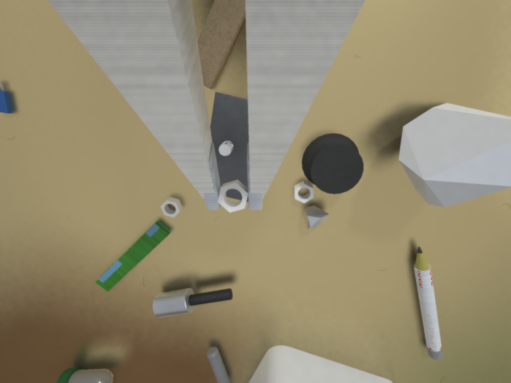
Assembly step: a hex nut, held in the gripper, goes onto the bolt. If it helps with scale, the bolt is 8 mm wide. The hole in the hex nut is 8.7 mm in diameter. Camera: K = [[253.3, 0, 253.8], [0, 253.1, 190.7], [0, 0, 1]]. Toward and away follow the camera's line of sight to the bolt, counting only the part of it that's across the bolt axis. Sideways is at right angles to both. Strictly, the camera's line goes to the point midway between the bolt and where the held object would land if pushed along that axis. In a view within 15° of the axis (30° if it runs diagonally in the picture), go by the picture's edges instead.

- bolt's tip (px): (224, 150)
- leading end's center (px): (234, 193)
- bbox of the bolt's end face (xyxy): [218, 144, 230, 156]
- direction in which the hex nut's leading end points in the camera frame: [0.05, -0.25, 0.97]
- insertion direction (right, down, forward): [0.07, -0.37, 0.93]
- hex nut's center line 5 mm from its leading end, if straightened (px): (233, 198)
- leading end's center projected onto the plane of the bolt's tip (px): (244, 167)
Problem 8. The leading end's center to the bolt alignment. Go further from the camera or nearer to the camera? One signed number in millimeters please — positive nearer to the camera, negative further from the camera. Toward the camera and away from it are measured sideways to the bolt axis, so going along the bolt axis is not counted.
3
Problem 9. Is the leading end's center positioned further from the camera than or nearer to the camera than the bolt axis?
further
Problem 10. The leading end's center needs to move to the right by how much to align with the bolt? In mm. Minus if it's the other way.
-17
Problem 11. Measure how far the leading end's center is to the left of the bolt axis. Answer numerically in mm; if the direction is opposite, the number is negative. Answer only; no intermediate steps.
-17
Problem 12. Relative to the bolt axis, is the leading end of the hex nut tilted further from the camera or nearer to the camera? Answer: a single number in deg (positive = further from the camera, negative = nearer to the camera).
7
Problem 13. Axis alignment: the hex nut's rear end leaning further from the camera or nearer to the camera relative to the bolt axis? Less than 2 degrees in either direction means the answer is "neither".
nearer
